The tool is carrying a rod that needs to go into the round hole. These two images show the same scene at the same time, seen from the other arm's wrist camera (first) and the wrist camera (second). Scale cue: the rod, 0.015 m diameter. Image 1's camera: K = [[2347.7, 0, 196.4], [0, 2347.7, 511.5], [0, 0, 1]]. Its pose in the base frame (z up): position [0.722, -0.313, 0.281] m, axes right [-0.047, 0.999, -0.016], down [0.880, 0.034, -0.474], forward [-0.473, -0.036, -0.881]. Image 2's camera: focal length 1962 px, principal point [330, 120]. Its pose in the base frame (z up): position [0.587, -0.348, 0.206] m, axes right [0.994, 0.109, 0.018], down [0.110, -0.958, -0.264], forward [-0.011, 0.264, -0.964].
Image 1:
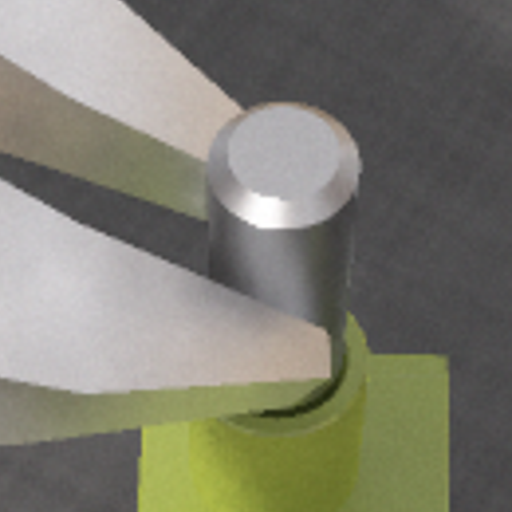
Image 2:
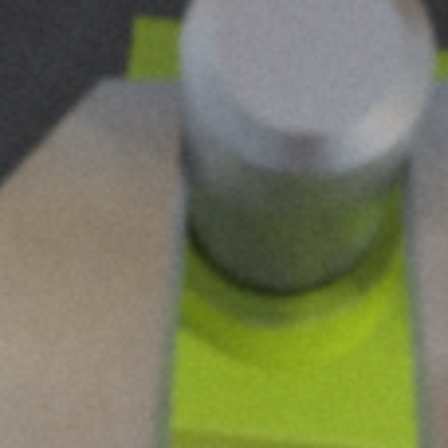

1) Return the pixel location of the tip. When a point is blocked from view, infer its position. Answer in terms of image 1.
[275, 359]

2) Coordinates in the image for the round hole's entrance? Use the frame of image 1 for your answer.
[277, 356]

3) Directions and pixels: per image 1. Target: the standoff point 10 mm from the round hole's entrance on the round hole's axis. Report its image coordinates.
[278, 307]

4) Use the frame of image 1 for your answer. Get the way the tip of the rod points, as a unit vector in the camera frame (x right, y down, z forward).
[0.01, 0.44, 0.90]

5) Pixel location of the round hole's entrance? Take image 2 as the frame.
[280, 196]

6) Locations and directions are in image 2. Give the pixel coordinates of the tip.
[286, 198]

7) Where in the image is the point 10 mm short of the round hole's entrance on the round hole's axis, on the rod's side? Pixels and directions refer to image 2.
[279, 166]

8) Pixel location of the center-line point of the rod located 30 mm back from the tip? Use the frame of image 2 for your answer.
[302, 90]

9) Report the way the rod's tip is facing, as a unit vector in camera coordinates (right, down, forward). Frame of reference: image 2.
[-0.05, 0.27, 0.96]

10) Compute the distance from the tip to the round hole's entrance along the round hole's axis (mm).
0.3 mm

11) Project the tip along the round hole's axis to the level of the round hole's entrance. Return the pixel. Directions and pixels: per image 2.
[286, 199]

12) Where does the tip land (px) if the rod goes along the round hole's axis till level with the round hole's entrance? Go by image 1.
[275, 360]

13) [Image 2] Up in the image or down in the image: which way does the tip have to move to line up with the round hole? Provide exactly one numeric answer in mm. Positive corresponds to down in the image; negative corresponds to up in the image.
-0.2

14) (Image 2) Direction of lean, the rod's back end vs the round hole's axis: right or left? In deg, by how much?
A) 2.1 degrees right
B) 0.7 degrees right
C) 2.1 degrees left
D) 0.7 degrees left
A

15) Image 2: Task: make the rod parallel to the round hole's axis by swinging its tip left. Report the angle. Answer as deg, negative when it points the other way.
-2.1

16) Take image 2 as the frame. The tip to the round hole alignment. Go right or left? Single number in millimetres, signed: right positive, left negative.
-0.5

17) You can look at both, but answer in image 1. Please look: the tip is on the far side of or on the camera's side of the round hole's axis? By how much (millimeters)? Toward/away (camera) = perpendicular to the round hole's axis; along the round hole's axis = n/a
camera's side, 0.5 mm

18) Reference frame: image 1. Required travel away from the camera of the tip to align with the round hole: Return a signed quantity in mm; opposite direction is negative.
+0.5
